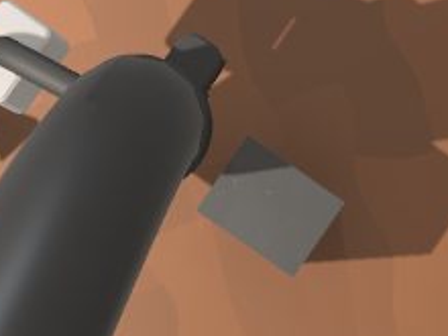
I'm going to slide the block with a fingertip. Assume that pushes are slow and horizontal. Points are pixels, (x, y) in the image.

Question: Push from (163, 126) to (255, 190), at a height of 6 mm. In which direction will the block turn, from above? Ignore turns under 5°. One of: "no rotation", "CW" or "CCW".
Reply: no rotation
